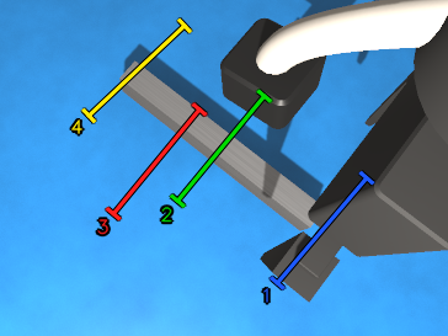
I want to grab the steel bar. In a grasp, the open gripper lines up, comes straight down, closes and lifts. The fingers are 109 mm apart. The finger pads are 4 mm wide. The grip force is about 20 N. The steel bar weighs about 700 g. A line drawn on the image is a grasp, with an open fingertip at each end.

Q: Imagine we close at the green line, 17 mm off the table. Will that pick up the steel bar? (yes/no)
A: yes
